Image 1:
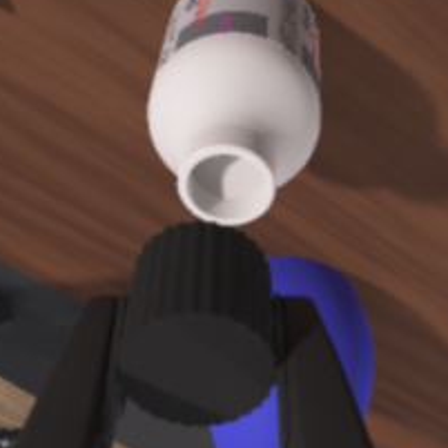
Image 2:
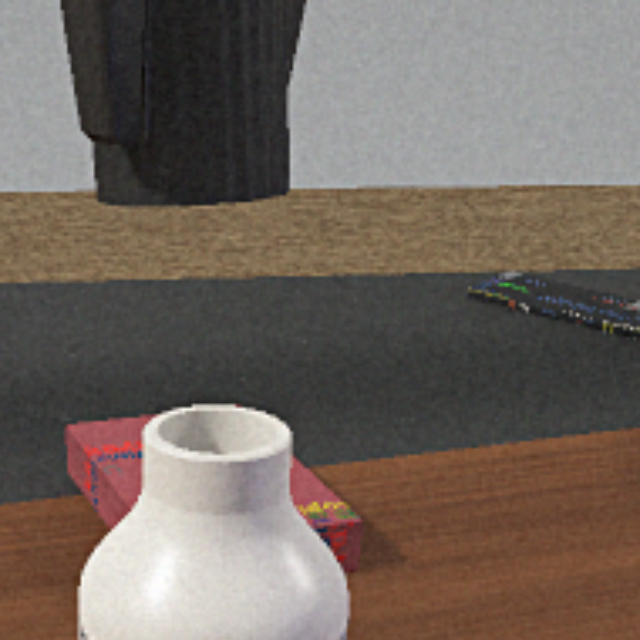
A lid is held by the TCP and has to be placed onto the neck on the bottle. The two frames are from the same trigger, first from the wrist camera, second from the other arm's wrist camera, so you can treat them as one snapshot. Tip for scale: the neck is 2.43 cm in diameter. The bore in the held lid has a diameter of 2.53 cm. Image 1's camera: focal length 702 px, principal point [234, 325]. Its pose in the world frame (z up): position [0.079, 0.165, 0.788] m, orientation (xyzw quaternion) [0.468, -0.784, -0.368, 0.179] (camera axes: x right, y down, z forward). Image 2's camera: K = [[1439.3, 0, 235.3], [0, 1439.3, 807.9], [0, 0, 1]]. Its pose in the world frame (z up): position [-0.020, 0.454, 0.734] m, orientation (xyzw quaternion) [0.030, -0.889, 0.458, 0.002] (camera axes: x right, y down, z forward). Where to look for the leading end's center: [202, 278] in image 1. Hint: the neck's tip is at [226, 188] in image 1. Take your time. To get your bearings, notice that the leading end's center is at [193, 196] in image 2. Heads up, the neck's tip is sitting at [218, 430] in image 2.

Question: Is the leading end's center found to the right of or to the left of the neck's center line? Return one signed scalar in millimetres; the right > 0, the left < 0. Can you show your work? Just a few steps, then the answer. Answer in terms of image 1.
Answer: Leading end at [202, 278], neck at [226, 188]
Gap along the axis ≈ 36.0 mm
Pushed straight on, it lands at [216, 175]
Its miss has a component of 11.4 px to the left
Scale that way ≈ 4.08 px/mm
Offset = 11.4 / 4.08 = 2.8 mm
So: -2.8
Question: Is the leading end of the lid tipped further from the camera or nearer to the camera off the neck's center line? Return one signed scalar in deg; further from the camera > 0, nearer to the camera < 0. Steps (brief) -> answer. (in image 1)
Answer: Leading end at [202, 278]
20 mm back along its center line: [199, 343]
If it were straight, that would be at [192, 352]
The difference has a component of 9.2 px nearer to the camera
At about 3.38 px/mm, that's 9.2 / 3.38 = 2.7 mm
Its back end leans asin(2.7 / 20) = 8° that way, so its leading end points further from the camera
So: +8
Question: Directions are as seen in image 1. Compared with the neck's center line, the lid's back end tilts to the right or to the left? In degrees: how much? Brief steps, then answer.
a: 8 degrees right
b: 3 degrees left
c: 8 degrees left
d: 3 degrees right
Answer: Leading end at [202, 278]
20 mm back along its center line: [199, 343]
If it were straight, that would be at [192, 352]
The difference has a component of 5.1 px to the right
At about 5.31 px/mm, that's 5.1 / 5.31 = 1.0 mm
Its back end leans asin(1.0 / 20) = 3° that way, so its leading end points to the left
So: d
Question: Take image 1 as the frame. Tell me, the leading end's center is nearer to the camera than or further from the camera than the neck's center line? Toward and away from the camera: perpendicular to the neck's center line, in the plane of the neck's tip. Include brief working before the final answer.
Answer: Image 1: leading end at [202, 278], neck at [226, 188]
Image 2: leading end at [193, 196], neck at [218, 430]
Let g be the gap along the axis, d the offset away from image 1's camera, and s the offset to the right in image 1
s ≈ -2.8 mm
In image 1 it looks 19.1 mm out along the axis: 0.61 g + 0.8 d + 0.01 s = 19.1
In image 2 it looks 33.6 mm out along the axis: 0.93 g - 0.23 d + 0.27 s = 33.6
Solving: g = 36.1 mm, d = -3.6 mm
So: Nearer
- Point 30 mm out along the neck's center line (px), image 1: [216, 272]
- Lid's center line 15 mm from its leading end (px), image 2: [187, 83]
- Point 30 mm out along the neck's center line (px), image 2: [222, 239]
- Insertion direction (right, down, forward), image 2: [-0.03, 0.81, 0.58]
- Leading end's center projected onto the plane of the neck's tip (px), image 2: [190, 429]
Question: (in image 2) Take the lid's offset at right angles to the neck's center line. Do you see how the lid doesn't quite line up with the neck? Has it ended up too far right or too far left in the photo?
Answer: It's ended up too far left.
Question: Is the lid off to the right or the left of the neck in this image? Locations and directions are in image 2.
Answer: The left
